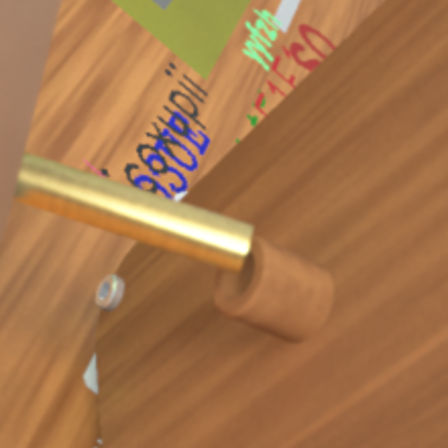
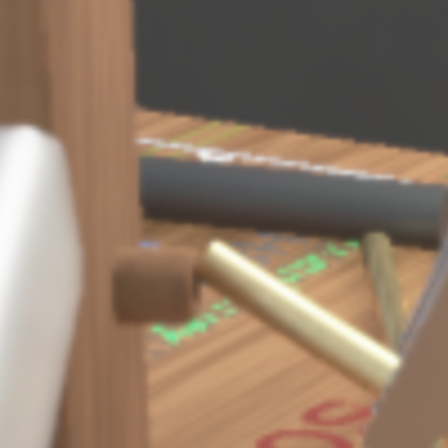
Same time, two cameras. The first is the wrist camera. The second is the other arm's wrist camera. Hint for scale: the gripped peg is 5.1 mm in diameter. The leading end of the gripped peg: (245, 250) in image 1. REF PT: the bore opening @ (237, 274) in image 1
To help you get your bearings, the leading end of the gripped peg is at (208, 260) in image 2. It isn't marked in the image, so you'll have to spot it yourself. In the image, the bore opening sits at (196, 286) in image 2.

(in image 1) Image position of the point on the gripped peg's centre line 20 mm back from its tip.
(56, 187)
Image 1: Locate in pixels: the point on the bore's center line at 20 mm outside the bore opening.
(74, 203)
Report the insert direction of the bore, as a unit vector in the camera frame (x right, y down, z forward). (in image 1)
[0.84, 0.38, 0.39]
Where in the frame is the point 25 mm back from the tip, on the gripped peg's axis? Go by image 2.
(383, 375)
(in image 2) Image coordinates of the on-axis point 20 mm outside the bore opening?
(369, 287)
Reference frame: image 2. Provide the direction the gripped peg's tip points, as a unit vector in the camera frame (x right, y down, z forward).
[-0.83, -0.50, 0.24]
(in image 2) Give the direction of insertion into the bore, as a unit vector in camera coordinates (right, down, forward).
[-1.00, -0.01, 0.00]
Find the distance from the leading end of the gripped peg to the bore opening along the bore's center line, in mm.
2 mm
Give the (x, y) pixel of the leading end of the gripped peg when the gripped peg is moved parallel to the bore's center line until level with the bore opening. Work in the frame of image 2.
(194, 260)
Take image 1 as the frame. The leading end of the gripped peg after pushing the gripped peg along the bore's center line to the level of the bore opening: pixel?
(257, 255)
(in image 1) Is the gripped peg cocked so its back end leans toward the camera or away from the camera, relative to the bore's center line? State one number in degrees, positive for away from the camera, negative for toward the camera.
33
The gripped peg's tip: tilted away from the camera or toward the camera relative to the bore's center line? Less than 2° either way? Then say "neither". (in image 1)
Toward
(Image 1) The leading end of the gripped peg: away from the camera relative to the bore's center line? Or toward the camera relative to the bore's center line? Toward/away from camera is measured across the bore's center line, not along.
Toward
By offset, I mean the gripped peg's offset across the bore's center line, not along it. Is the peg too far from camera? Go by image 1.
No
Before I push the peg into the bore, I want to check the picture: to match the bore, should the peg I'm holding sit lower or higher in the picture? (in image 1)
lower
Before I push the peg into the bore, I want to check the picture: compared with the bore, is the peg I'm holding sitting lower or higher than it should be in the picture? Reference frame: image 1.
higher
